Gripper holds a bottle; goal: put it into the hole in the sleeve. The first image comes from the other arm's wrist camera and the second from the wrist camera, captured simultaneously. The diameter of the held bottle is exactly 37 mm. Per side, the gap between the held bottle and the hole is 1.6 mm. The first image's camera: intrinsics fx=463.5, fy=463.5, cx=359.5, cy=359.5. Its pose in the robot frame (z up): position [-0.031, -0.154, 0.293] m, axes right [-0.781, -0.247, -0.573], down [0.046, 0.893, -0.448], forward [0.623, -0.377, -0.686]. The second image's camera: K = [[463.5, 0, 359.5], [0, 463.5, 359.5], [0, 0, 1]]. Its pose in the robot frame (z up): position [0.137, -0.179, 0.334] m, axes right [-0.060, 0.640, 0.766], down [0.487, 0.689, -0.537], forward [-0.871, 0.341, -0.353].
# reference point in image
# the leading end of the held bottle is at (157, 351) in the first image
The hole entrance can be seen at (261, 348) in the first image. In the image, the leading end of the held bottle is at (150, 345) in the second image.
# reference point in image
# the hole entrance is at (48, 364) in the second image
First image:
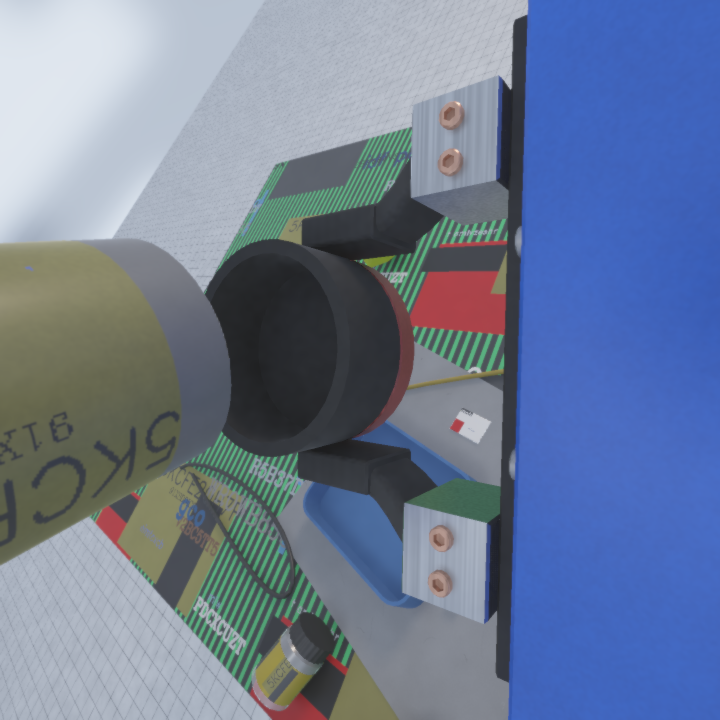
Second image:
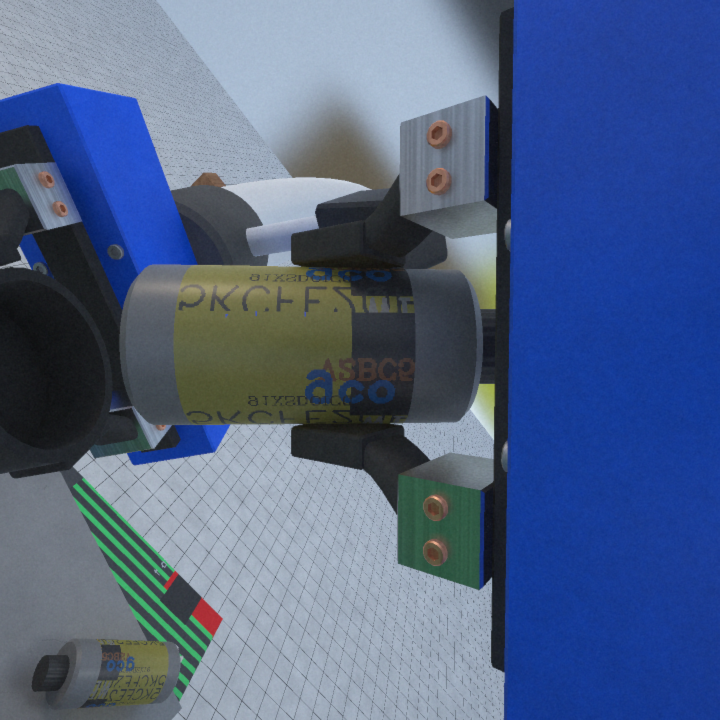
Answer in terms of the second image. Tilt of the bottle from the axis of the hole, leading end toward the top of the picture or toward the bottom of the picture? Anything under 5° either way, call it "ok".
Up
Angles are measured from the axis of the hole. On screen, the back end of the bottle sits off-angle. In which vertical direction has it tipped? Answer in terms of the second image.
Down
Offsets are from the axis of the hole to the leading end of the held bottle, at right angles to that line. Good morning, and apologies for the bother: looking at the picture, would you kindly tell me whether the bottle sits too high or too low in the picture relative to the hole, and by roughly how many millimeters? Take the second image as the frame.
Too low, by 0.6 mm
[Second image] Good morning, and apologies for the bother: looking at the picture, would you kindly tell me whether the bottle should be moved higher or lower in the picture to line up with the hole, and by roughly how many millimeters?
Higher, by 0.6 mm
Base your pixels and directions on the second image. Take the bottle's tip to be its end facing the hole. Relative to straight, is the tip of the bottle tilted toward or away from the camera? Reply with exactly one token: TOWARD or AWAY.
TOWARD
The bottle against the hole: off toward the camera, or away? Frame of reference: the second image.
away
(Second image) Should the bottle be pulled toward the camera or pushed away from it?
pulled
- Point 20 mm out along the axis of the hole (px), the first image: (178, 346)
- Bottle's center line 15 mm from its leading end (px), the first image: (65, 378)
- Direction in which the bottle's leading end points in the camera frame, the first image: [0.49, -0.26, 0.83]
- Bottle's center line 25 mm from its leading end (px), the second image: (259, 345)
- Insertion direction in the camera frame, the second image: [-0.98, 0.20, 0.09]
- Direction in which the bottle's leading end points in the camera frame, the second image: [-1.00, 0.00, -0.08]
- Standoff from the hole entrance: 24.8 mm
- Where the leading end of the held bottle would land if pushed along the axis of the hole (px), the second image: (53, 366)
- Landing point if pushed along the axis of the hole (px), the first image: (265, 352)
